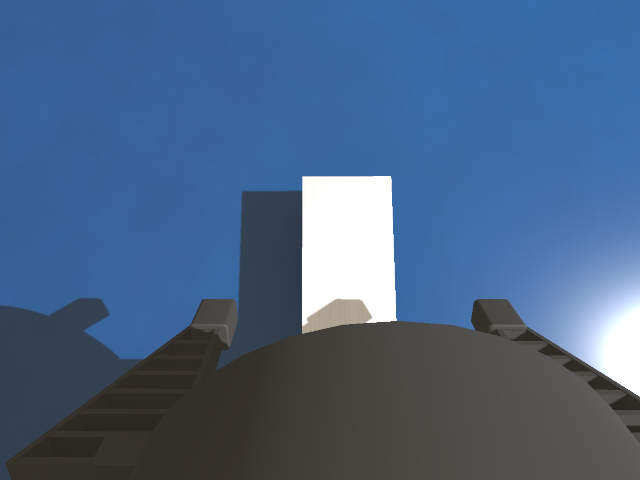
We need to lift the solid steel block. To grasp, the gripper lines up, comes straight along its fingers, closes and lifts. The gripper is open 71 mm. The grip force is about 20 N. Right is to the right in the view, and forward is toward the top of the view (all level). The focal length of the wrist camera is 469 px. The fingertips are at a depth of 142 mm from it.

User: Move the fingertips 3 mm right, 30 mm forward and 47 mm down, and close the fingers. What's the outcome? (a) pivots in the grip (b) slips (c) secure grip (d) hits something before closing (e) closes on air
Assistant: c

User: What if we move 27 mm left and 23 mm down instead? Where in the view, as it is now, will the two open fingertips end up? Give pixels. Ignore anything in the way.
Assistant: [171, 314] and [373, 314]

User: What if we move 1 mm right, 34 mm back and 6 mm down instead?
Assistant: [241, 426] and [477, 427]
